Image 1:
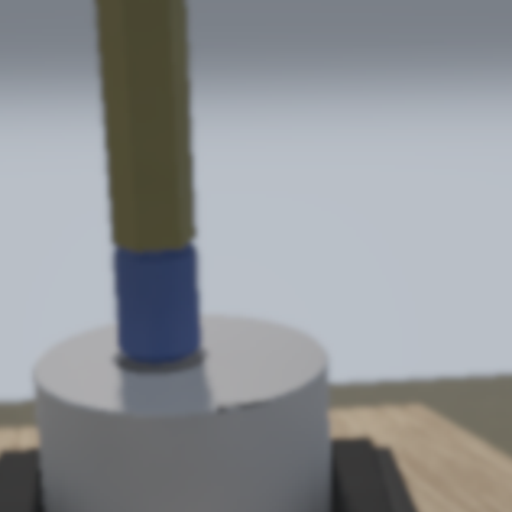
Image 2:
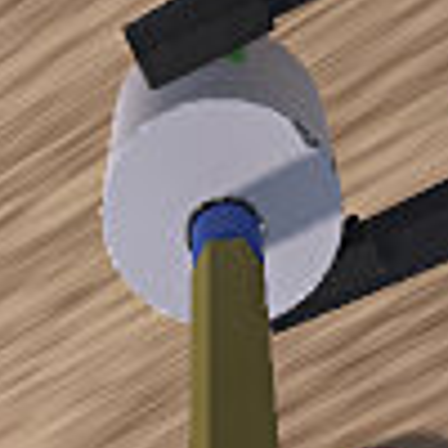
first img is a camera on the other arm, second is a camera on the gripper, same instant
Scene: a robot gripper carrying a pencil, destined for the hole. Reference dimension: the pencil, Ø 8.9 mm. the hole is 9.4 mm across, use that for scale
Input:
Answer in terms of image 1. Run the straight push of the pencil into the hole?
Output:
Yes. It's lined up and straight, so guide it straight in.
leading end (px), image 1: (160, 352)
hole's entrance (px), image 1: (160, 357)
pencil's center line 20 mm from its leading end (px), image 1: (150, 164)
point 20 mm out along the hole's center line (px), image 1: (149, 170)
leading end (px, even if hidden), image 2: (226, 234)
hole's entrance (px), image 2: (225, 234)
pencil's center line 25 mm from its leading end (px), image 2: (229, 309)
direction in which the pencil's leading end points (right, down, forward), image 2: [-0.05, -0.48, 0.88]
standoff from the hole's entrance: 0.6 mm
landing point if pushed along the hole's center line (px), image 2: (226, 233)
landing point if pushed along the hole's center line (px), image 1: (160, 357)
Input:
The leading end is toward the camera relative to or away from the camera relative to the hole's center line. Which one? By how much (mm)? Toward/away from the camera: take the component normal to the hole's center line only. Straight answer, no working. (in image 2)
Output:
toward, 0.1 mm
